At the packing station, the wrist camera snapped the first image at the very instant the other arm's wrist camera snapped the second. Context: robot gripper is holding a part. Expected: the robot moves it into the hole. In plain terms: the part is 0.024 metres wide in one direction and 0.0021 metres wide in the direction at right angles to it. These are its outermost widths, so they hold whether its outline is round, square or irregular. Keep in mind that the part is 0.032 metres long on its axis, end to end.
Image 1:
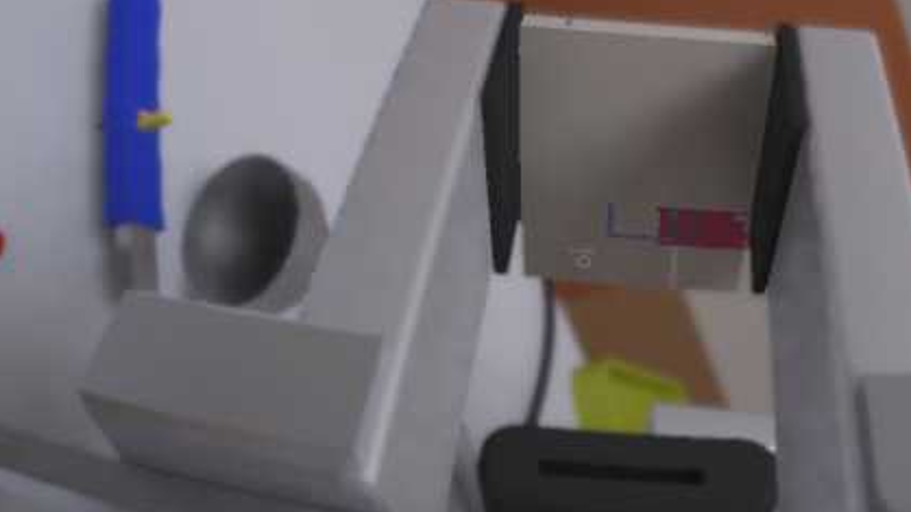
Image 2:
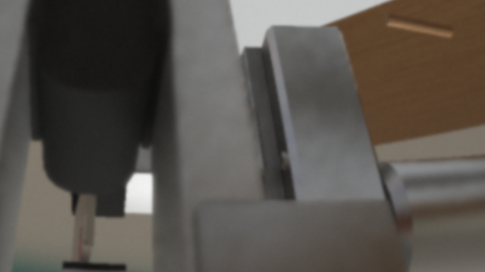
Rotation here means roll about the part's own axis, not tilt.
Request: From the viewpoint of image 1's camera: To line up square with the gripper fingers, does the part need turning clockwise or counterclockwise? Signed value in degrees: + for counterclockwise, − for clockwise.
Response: 0
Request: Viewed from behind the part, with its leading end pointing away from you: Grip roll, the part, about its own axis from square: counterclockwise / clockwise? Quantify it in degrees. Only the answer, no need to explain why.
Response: 0°
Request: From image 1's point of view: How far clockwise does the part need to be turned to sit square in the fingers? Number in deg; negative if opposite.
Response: 0
